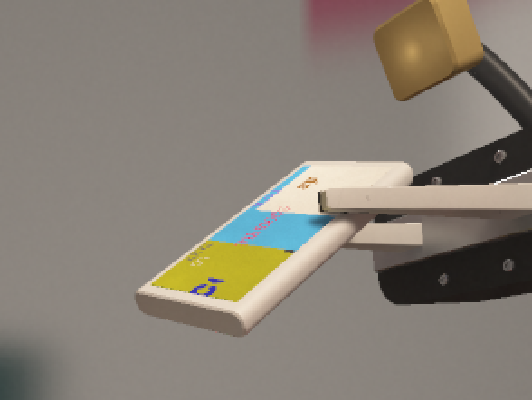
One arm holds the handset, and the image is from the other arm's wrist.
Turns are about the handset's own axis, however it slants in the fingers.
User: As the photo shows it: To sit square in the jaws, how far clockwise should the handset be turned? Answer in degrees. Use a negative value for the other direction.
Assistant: -26
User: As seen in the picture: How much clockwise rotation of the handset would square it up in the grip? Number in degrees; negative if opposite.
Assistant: -26
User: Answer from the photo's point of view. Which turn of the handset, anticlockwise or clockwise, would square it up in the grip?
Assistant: anticlockwise
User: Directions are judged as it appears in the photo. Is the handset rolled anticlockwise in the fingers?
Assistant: no
